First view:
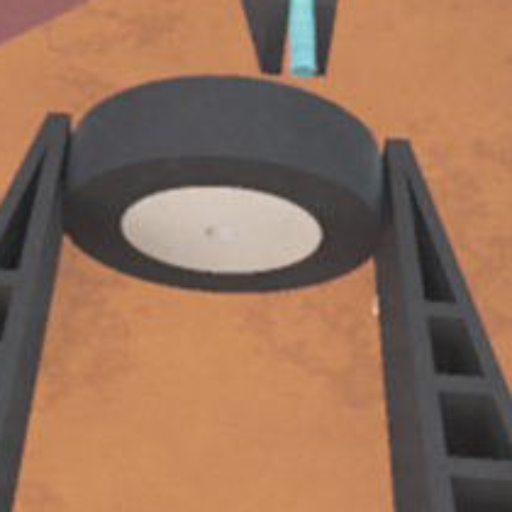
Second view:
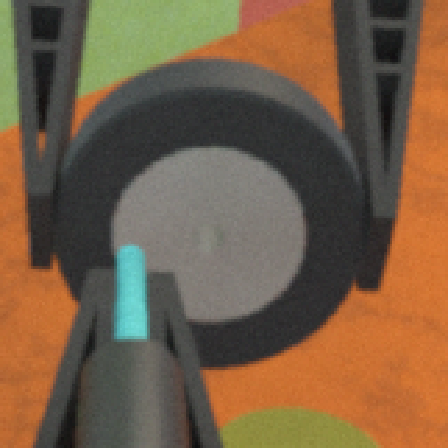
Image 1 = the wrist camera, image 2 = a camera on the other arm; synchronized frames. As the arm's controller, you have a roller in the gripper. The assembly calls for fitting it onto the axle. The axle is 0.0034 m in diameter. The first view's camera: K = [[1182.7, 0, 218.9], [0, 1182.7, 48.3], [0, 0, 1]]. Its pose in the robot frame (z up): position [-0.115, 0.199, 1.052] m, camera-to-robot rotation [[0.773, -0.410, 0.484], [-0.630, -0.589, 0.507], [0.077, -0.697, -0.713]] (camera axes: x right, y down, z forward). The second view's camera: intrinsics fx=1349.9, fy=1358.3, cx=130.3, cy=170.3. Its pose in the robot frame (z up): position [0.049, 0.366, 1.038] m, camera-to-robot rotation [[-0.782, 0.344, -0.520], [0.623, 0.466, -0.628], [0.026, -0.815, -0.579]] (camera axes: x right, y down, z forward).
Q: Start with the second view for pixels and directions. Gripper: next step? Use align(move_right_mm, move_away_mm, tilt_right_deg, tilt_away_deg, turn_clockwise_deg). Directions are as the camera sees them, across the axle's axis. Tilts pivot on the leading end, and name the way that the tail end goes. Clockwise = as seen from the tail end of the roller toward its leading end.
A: align(-9.8, -2.9, -3, 5, 0)
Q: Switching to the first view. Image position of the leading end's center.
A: (225, 153)
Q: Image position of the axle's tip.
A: (302, 71)
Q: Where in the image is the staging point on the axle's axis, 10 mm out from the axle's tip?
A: (303, 140)
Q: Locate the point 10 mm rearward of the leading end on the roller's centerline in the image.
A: (221, 223)
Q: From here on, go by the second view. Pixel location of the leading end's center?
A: (208, 237)
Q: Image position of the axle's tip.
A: (130, 258)
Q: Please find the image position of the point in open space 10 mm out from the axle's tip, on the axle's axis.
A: (130, 227)
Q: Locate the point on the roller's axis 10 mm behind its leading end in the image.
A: (208, 203)
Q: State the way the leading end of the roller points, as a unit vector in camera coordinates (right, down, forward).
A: [-0.05, 0.41, -0.91]
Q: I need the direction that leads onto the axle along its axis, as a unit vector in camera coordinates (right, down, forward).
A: [0.00, 0.33, -0.95]
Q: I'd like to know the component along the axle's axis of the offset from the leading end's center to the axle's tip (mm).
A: 12
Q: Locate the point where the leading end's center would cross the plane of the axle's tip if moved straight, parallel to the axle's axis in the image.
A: (214, 274)
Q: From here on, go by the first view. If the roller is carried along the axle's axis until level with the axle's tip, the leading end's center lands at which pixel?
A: (227, 74)
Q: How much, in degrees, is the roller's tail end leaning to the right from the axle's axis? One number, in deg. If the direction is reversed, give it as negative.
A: -2
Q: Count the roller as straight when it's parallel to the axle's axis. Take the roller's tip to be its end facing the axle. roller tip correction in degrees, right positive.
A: -2
